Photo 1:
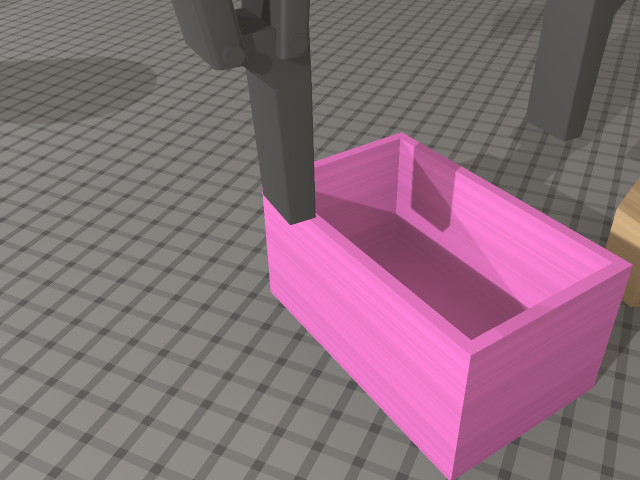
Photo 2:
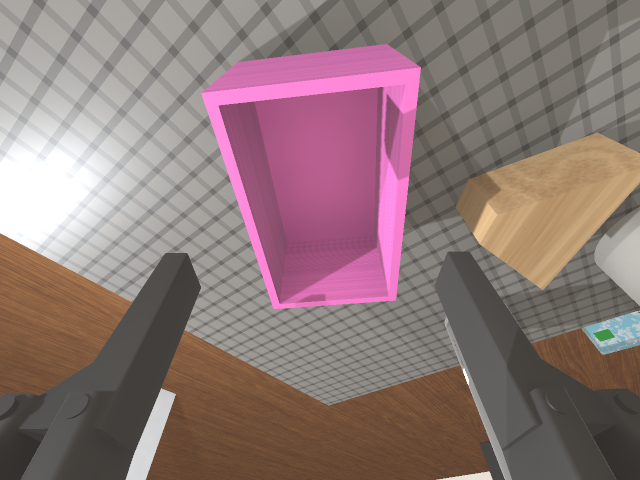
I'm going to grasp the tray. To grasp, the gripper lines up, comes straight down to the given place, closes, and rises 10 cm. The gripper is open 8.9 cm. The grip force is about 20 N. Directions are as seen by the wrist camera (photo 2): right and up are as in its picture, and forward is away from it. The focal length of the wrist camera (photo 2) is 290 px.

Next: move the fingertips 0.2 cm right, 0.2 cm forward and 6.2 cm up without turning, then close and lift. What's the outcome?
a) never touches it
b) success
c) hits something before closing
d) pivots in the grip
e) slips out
b
